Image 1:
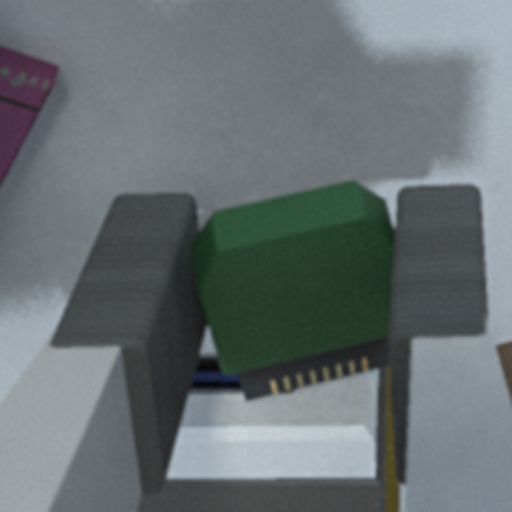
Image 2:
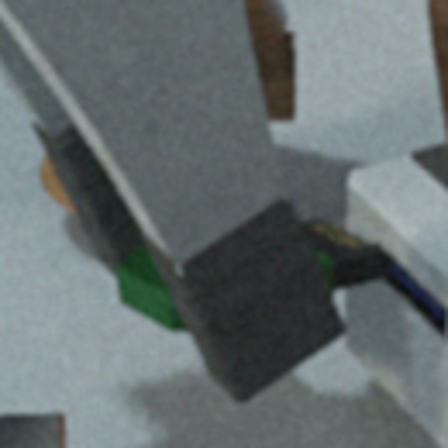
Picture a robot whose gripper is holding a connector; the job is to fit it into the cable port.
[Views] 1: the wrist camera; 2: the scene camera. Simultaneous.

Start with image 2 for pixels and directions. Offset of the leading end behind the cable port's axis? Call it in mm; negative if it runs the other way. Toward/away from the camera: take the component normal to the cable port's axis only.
11.0
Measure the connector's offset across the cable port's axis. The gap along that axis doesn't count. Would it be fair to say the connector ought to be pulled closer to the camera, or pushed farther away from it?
pulled
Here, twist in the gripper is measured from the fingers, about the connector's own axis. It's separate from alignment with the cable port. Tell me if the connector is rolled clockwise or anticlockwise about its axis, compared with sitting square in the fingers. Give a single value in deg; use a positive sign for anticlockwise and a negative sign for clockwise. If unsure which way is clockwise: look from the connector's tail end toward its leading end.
14
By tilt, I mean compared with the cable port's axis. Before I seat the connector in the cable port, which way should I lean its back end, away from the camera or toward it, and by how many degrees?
Away from the camera, by 3 degrees.
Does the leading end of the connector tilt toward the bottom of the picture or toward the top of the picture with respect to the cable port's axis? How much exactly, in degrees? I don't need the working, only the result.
1 deg down
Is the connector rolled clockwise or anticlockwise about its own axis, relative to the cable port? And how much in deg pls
14 deg anticlockwise
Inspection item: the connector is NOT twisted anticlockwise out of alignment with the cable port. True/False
False
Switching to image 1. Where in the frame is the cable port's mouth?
(216, 373)
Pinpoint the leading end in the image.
(318, 368)
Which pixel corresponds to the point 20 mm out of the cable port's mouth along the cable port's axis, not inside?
(200, 288)
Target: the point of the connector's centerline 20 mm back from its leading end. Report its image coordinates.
(302, 289)
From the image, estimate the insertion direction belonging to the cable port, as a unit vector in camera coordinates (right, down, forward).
[-0.01, 0.74, 0.68]
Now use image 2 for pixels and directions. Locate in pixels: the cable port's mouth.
(412, 291)
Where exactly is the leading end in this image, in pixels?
(353, 247)
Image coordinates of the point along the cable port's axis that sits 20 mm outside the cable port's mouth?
(294, 324)
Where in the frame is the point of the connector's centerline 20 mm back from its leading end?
(239, 275)
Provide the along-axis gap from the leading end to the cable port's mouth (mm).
2.4
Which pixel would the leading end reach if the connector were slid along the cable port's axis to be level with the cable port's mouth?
(366, 243)
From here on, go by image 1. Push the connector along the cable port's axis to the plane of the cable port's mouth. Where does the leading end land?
(318, 377)
